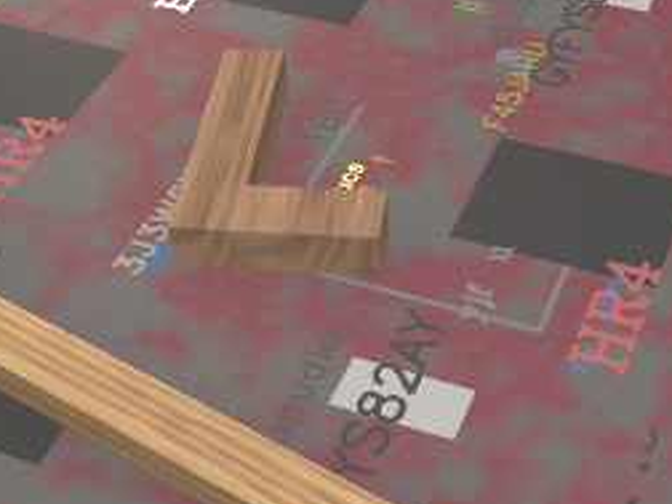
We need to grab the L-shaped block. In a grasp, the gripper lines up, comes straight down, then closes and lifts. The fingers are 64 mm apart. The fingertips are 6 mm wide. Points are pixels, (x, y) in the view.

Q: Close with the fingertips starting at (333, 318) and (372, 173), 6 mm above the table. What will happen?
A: It's held firmly, and lifts cleanly.
